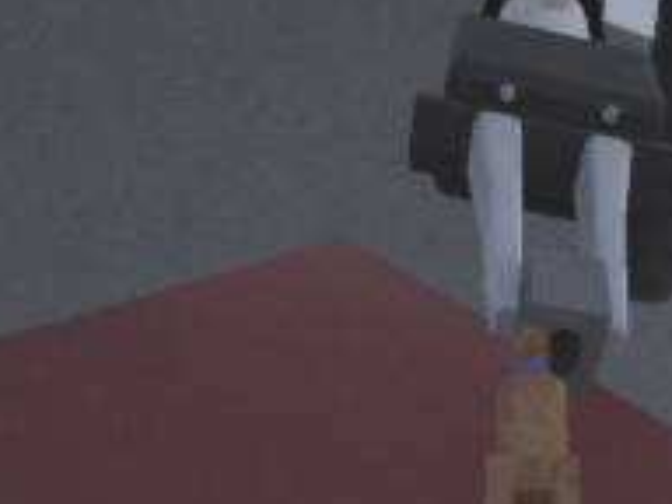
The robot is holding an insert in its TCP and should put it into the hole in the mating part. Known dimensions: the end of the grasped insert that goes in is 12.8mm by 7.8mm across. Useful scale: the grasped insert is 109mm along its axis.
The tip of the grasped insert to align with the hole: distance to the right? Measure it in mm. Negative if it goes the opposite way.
7
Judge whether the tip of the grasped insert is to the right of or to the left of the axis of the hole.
left
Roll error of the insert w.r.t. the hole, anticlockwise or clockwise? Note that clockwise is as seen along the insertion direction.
anticlockwise
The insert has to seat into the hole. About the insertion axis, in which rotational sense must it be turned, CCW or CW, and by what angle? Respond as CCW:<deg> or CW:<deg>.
CW:12
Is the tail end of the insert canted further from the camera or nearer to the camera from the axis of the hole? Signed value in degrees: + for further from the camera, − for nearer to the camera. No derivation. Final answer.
0
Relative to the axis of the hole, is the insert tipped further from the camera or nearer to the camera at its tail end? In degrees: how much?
0°
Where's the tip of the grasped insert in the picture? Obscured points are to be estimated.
(530, 350)
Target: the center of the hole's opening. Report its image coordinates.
(560, 354)
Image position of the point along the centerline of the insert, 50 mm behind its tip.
(533, 489)
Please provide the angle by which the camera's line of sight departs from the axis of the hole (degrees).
32°
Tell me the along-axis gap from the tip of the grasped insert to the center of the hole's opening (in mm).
1 mm
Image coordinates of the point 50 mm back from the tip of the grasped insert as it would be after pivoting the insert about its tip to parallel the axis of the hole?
(533, 489)
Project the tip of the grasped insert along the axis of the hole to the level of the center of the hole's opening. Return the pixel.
(530, 347)
